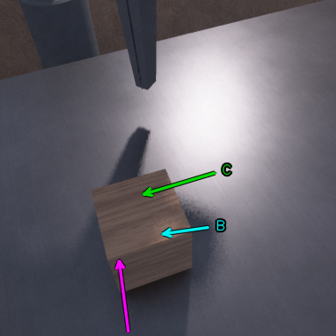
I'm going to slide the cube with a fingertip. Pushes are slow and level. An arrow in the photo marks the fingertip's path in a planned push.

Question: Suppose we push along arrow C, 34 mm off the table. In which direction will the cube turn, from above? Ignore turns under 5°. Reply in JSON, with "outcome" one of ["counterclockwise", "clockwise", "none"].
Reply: {"outcome": "counterclockwise"}
